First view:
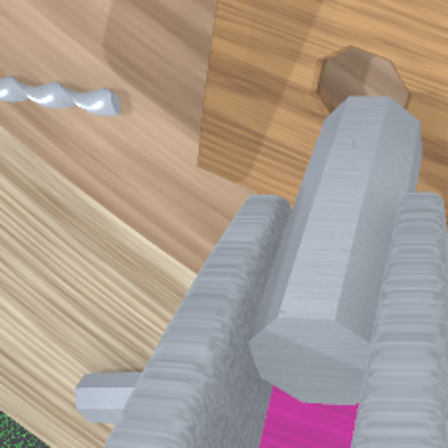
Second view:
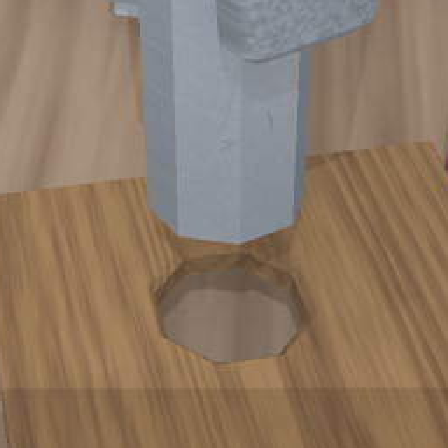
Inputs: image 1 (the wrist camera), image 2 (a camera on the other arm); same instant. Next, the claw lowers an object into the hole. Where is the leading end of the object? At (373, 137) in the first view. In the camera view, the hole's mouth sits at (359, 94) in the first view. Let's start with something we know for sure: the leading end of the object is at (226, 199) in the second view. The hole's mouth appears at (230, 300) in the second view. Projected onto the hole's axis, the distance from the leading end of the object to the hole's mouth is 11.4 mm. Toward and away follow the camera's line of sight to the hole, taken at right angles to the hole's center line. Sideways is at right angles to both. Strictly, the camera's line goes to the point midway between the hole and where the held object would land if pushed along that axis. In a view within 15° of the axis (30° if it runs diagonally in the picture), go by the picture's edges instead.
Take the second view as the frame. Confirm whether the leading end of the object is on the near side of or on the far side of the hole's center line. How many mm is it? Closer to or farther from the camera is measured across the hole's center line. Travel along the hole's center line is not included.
7 mm to the far side
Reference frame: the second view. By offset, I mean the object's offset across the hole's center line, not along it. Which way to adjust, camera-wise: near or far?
Near.
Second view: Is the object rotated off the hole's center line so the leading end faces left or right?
right
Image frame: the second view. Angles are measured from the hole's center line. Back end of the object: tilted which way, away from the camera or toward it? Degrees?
Away from the camera, 9°
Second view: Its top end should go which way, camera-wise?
Toward the camera.
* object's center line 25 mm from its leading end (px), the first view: (351, 221)
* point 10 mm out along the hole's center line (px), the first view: (342, 119)
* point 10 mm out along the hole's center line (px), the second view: (235, 245)
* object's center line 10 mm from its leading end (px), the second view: (226, 131)
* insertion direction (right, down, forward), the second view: [0.02, 0.66, 0.75]
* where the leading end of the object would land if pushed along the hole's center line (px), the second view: (221, 262)
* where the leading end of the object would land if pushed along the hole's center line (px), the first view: (390, 108)
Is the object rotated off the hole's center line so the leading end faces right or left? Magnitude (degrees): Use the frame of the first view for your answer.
9° left
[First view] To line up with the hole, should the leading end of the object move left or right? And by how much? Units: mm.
7 mm left
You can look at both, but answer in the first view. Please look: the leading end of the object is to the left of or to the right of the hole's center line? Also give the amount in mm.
7 mm right
